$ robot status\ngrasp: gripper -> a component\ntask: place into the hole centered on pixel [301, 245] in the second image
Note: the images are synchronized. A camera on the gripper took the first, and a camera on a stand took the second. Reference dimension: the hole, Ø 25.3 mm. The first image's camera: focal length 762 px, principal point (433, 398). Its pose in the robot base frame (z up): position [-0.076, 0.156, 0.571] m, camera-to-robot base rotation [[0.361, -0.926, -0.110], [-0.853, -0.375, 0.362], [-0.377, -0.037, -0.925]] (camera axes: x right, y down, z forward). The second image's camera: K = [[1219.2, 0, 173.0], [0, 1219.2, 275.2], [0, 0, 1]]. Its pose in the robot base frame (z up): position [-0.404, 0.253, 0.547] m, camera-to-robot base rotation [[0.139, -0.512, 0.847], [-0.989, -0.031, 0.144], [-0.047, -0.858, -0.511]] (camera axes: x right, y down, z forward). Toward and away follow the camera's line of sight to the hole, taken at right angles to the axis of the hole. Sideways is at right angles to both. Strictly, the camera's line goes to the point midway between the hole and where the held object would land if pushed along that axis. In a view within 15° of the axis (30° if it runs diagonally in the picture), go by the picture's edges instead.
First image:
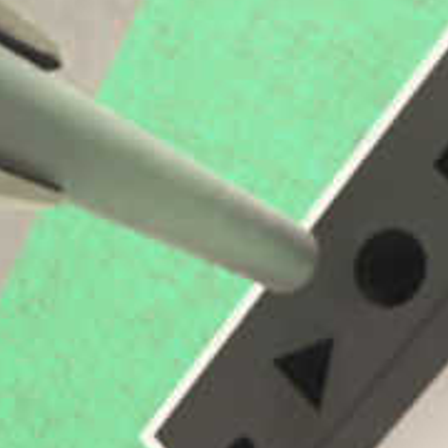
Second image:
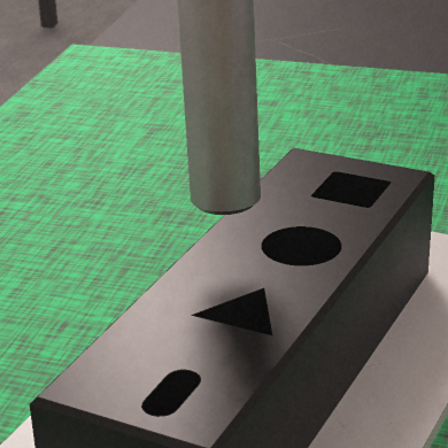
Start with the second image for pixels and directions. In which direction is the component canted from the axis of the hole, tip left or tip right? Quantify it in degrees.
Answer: right, 1.3°
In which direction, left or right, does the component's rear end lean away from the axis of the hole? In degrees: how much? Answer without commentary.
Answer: left, 1.3°
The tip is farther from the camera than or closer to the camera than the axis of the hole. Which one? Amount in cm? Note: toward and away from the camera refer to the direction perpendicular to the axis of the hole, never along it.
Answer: closer, 0.69 cm
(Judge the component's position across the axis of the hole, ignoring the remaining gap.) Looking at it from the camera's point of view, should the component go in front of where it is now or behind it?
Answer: behind
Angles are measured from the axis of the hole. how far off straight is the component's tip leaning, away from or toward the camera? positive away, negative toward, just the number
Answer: -4.0°
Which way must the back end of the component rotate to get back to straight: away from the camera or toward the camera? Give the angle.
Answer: Toward the camera, 4.0°
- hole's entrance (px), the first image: (389, 268)
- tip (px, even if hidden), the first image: (290, 260)
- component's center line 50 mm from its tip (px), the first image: (177, 202)
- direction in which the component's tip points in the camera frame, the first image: [0.38, 0.11, 0.92]
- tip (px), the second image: (225, 203)
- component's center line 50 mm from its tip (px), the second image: (217, 42)
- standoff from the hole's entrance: 1.89 cm
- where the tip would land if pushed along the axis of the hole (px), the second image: (227, 257)
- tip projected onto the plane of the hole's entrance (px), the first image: (322, 271)
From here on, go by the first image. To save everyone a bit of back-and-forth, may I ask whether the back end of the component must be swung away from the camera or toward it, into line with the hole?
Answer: Toward
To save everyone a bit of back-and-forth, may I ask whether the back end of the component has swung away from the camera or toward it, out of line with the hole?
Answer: Away
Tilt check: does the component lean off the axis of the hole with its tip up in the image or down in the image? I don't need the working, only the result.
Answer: down
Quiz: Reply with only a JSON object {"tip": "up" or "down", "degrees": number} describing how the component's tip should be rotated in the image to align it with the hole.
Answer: {"tip": "up", "degrees": 3.9}
